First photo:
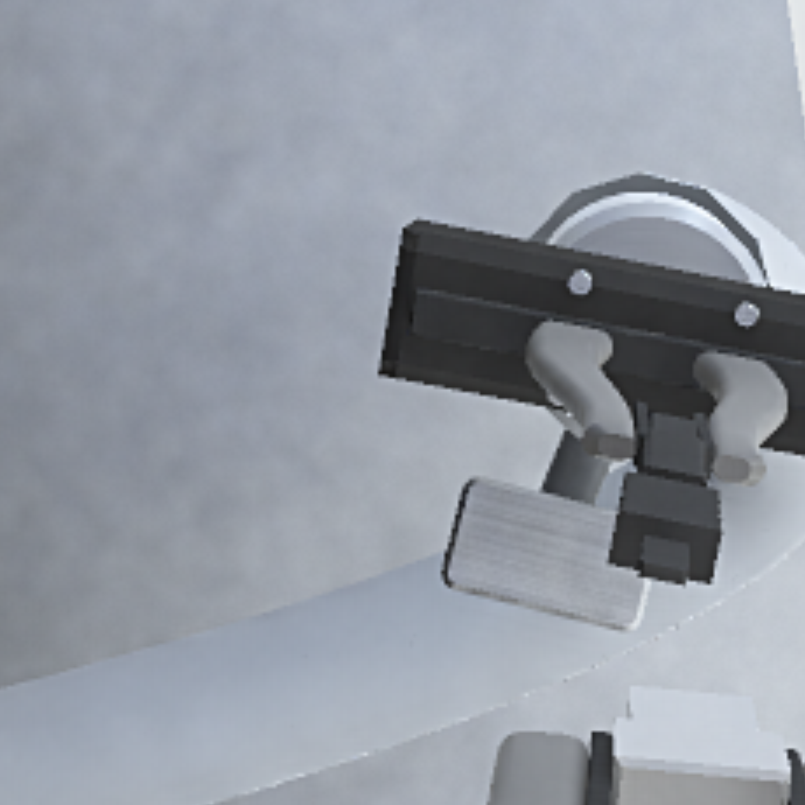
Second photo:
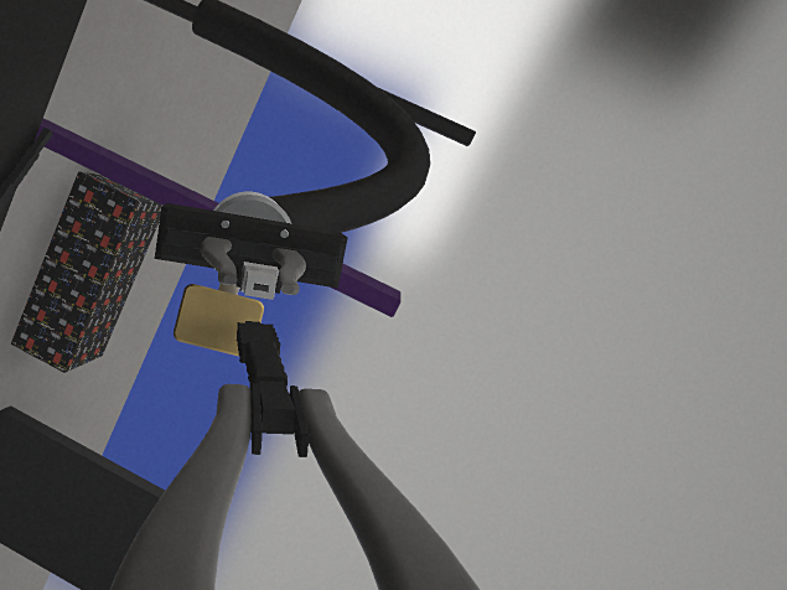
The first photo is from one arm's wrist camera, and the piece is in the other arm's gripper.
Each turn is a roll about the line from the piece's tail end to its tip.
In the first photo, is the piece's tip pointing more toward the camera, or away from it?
toward

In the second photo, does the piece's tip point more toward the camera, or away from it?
away
